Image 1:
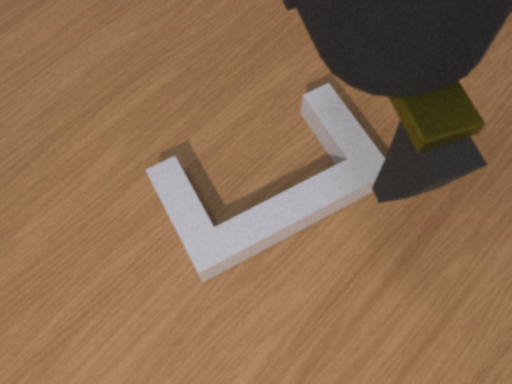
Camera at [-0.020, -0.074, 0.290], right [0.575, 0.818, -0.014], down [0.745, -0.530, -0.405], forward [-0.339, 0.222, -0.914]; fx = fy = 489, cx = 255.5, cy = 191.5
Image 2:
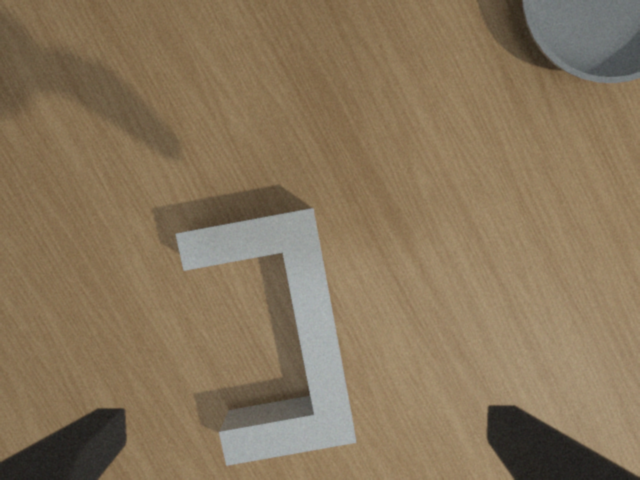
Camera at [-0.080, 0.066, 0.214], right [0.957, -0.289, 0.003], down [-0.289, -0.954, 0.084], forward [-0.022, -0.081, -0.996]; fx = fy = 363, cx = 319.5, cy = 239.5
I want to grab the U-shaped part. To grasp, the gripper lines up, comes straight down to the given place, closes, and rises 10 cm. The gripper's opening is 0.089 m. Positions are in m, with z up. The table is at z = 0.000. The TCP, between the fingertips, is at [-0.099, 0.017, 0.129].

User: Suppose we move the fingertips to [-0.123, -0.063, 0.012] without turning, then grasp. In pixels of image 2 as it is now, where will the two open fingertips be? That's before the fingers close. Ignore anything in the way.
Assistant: [238, 442] and [389, 441]

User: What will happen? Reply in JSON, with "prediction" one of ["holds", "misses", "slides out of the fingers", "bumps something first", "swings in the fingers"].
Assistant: {"prediction": "bumps something first"}

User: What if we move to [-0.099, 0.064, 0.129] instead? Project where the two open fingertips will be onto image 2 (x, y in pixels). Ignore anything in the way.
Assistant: [59, 240] and [436, 238]

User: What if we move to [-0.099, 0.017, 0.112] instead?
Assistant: [156, 390] and [460, 388]
